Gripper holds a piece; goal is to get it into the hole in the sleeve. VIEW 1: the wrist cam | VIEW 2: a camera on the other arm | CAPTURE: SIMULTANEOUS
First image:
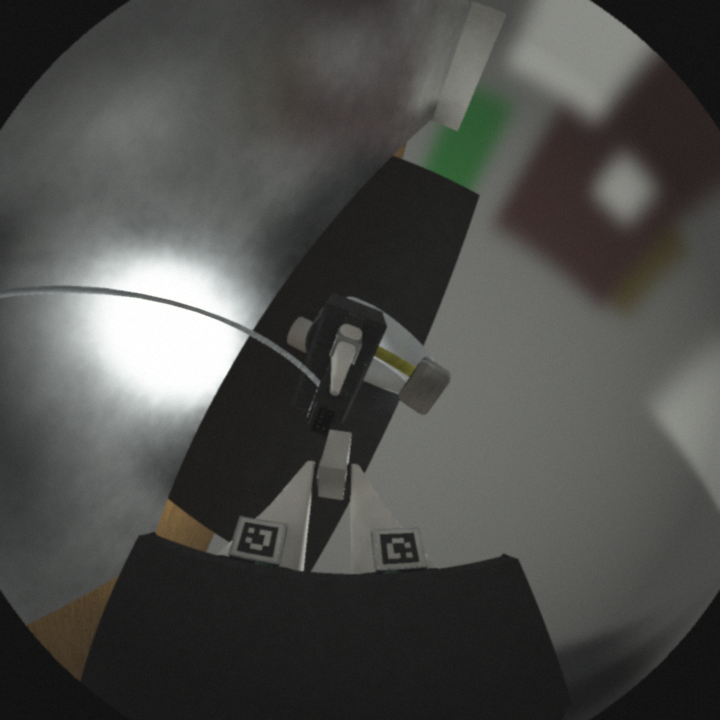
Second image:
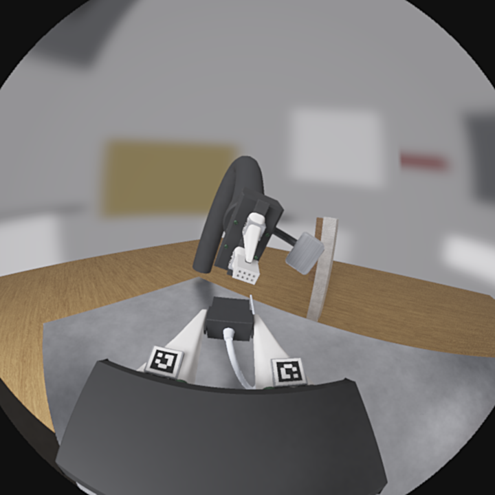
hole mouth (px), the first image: [323, 421]
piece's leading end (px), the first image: [339, 445]
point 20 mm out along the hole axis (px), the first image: [319, 442]
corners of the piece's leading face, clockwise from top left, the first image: [329, 429], [351, 432], [348, 460], [328, 457]
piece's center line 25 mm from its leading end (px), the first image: [332, 481]
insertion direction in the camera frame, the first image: [0.00, -0.40, 0.92]
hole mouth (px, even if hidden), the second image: [230, 306]
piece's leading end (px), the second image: [246, 276]
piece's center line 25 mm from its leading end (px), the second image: [245, 263]
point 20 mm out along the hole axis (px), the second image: [232, 289]
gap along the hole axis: 29 mm
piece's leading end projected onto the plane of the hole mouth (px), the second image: [246, 298]
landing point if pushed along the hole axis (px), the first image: [342, 413]
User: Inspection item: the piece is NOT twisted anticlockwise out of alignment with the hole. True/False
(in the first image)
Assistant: False
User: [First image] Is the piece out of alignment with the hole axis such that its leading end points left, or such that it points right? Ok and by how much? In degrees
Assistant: right, 4.1°
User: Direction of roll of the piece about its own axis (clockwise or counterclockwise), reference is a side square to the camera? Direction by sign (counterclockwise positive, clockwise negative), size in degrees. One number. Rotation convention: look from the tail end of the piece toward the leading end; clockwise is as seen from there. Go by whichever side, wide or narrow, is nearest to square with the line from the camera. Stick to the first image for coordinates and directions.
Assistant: 5.3
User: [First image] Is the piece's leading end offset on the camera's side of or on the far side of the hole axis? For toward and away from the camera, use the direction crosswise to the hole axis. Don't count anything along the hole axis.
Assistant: camera's side
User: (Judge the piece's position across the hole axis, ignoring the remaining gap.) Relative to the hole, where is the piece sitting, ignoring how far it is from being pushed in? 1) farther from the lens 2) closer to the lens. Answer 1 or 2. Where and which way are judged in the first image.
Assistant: 2
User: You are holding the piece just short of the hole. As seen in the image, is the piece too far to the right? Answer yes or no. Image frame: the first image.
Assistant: Yes
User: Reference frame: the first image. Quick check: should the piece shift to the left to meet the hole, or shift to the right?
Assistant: It should shift to the left.
